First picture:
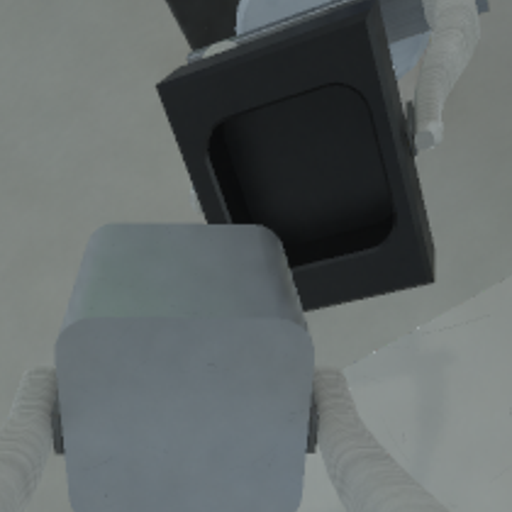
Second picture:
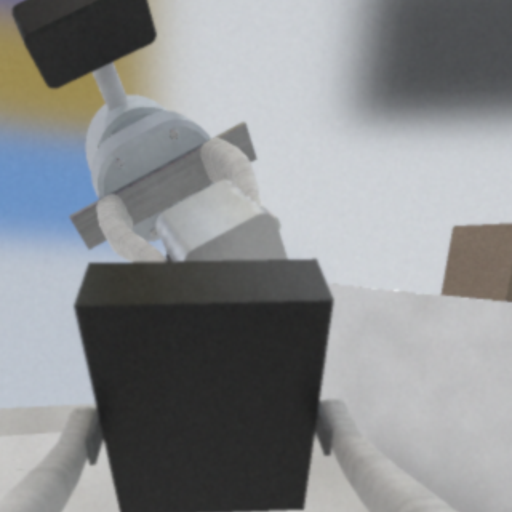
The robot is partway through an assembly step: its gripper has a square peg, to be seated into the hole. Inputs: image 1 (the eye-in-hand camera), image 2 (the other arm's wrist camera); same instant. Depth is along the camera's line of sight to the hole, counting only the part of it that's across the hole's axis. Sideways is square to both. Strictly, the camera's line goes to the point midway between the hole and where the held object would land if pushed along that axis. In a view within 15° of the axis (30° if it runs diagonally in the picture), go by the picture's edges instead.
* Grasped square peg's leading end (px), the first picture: (185, 316)
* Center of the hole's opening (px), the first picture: (300, 187)
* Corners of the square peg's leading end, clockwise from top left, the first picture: (83, 222), (285, 224), (274, 398), (96, 399)
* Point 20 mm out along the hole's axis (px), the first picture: (288, 213)
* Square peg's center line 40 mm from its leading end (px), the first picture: (186, 412)
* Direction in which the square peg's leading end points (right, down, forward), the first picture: [-0.06, -0.53, 0.84]
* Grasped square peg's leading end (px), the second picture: (242, 277)
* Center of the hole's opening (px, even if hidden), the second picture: (206, 373)
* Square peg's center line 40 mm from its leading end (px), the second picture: (212, 242)
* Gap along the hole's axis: 67.0 mm
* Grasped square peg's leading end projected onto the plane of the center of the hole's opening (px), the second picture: (257, 374)
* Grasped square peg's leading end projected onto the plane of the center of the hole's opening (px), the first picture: (248, 206)

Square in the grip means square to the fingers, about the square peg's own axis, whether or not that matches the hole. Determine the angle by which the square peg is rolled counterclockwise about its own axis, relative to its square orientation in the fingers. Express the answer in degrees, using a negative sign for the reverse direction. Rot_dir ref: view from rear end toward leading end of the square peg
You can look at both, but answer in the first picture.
0

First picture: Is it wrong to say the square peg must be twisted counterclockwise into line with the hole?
No

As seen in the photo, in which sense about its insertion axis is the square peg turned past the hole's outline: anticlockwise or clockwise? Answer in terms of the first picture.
clockwise

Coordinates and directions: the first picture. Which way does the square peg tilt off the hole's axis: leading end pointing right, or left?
Left

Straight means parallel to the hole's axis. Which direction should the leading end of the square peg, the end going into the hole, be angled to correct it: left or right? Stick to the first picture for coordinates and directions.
right

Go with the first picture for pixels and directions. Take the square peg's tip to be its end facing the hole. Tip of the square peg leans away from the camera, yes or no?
Yes

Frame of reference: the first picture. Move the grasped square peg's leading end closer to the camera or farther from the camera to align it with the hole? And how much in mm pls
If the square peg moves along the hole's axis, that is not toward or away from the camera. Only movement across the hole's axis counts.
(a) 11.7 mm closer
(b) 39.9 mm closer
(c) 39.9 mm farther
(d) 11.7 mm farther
a
